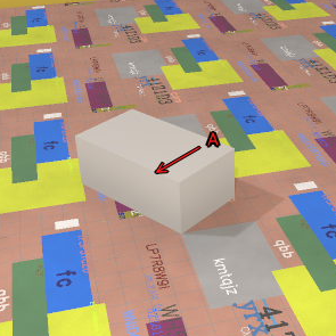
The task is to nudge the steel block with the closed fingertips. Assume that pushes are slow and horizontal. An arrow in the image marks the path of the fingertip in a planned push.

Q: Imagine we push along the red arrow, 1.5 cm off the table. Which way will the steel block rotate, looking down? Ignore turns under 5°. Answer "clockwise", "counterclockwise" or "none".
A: none
